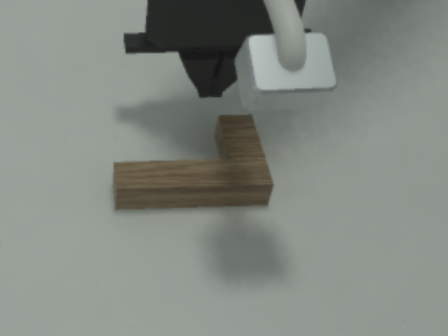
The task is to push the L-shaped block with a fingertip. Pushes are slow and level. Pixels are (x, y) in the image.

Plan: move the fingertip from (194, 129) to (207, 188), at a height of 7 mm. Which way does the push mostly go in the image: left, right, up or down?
down

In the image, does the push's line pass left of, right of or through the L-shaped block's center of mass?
Through it

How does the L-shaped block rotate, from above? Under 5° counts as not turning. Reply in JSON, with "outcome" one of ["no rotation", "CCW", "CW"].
{"outcome": "no rotation"}
